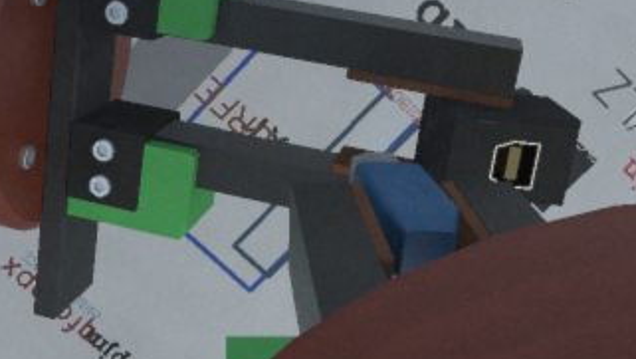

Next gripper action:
Swing the grasped plug's back end 4 degrees left, pivoting on its tip. Shift the grasped plug 0.0282 m right. Then slide it straight in.
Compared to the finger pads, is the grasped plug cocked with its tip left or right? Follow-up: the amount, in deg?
Left, 4 degrees
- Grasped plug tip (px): [369, 172]
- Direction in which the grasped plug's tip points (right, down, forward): [-0.09, -0.31, 0.95]
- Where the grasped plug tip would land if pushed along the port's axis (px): [365, 163]
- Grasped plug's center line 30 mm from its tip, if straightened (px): [398, 233]
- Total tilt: 4 degrees
